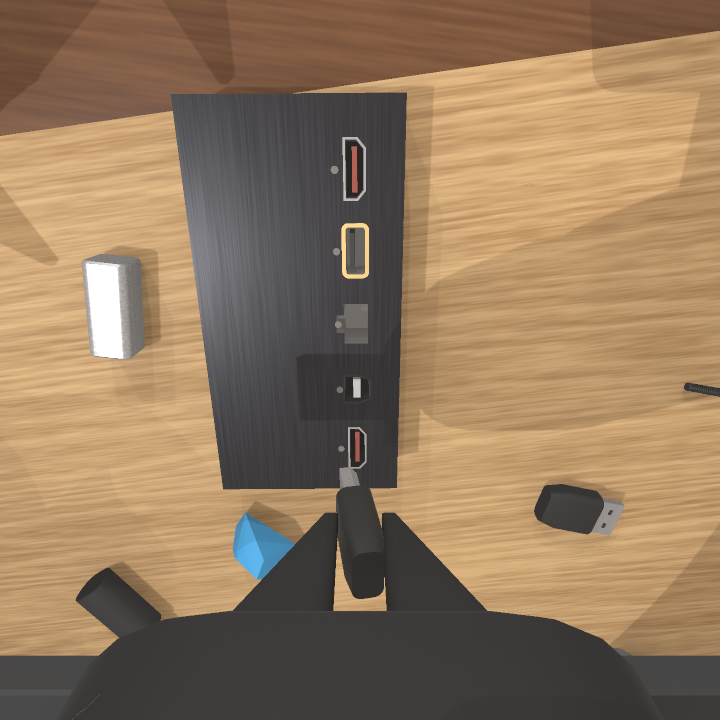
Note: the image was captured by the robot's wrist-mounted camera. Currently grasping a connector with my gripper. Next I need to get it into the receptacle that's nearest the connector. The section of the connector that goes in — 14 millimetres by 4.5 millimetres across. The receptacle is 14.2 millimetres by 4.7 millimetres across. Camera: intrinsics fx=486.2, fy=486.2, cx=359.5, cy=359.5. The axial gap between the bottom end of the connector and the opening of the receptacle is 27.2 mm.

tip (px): (348, 488)
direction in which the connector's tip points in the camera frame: [-0.17, -0.41, 0.90]
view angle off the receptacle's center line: 31.9 degrees
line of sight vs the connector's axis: 39.7 degrees
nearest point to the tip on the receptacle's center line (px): (357, 502)
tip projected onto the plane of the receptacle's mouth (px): (349, 435)

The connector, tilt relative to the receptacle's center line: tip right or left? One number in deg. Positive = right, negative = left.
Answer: -9.7

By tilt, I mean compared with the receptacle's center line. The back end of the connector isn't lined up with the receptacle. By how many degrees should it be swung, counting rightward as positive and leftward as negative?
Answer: -9.7°

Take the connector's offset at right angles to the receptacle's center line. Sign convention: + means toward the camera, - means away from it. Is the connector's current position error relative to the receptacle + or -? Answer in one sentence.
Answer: The error is +.

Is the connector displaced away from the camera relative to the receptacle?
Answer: No

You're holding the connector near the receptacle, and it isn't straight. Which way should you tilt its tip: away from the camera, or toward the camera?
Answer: away

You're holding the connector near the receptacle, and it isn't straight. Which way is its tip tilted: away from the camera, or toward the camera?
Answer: toward
